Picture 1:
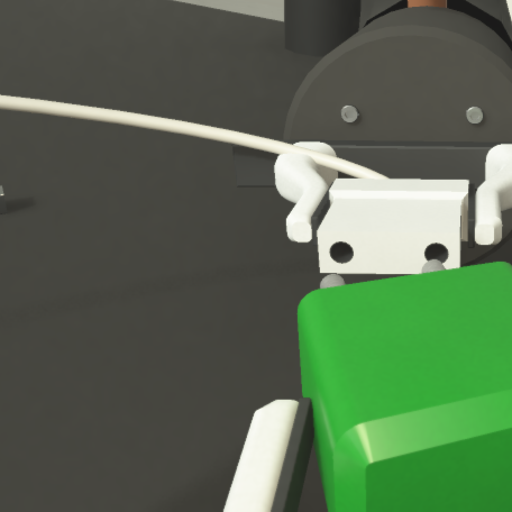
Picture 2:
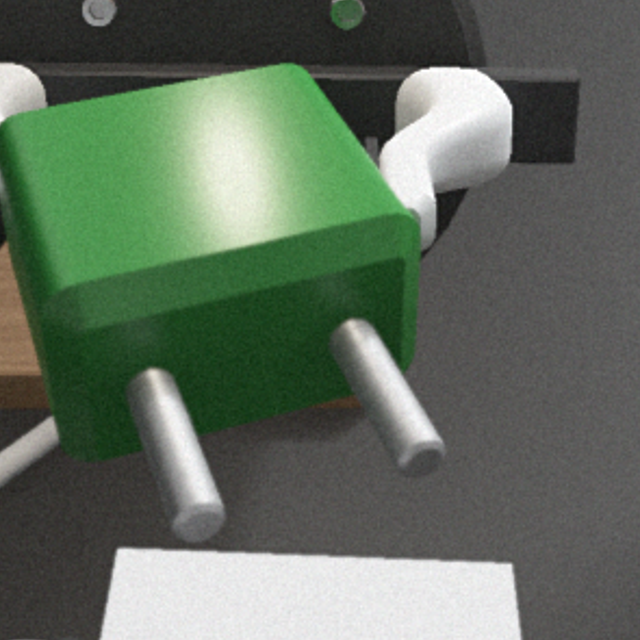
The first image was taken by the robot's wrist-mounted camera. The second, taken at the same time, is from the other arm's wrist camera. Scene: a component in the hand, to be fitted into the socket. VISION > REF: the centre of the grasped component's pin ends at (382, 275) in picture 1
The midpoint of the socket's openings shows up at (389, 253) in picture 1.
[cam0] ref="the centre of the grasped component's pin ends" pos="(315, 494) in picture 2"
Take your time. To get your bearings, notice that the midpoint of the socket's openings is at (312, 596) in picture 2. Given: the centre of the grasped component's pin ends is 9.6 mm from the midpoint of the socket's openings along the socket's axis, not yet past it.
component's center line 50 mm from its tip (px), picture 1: (486, 473)
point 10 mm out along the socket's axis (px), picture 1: (382, 277)
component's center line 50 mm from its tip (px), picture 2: (159, 166)
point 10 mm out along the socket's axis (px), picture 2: (316, 490)
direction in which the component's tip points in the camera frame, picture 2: [0.34, 0.53, -0.78]
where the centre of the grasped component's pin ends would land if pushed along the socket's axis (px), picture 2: (311, 595)
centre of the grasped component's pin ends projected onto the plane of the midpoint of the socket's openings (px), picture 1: (389, 253)
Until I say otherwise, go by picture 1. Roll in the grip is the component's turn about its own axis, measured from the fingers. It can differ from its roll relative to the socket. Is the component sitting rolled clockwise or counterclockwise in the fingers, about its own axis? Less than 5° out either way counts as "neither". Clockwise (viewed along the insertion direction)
neither
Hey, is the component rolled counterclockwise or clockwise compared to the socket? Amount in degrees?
clockwise, 1°
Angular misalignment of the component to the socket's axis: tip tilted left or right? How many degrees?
left, 21°
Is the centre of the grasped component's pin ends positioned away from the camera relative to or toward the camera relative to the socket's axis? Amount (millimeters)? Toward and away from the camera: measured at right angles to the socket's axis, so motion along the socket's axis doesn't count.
0 mm
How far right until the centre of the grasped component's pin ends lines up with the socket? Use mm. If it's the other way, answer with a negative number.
0
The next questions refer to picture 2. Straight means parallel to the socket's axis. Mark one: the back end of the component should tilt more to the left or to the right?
right
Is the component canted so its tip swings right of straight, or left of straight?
Right
